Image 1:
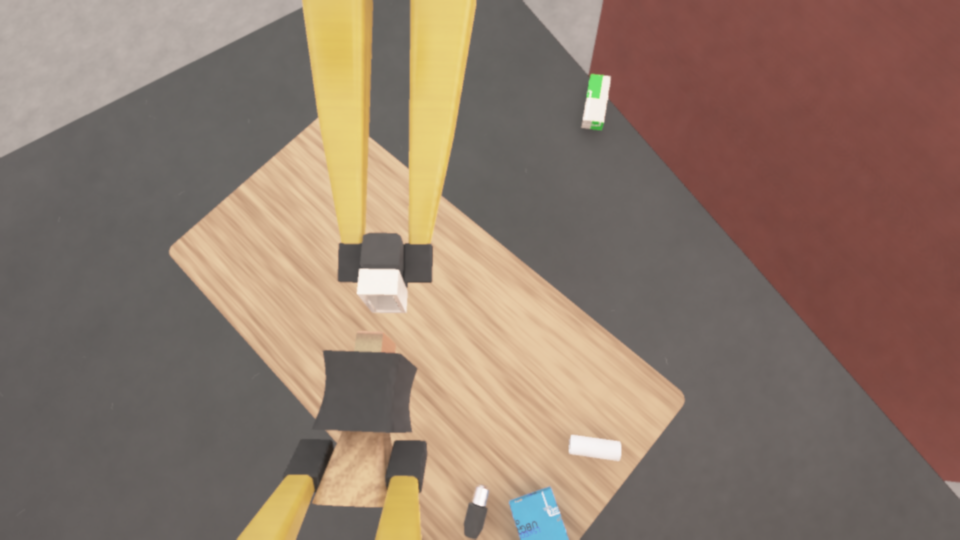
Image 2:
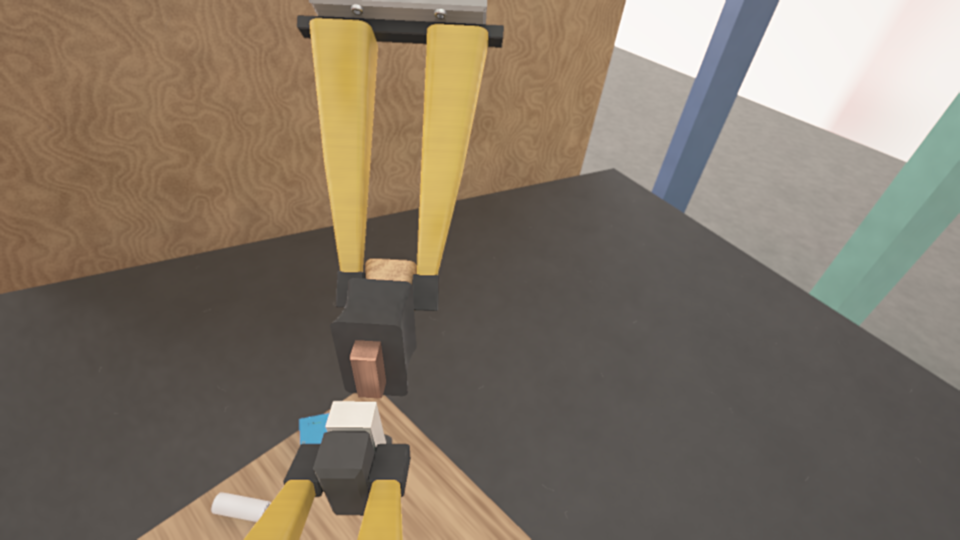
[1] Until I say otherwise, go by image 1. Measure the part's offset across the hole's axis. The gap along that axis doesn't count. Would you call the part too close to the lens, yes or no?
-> Yes
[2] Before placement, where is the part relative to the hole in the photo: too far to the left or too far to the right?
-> It's too far to the left.
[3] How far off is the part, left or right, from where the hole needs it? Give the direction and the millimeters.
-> 1.1 mm left
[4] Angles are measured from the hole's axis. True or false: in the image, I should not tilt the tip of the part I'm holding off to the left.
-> False
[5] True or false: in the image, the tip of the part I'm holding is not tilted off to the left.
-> True
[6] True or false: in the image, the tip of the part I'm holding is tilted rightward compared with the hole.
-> True
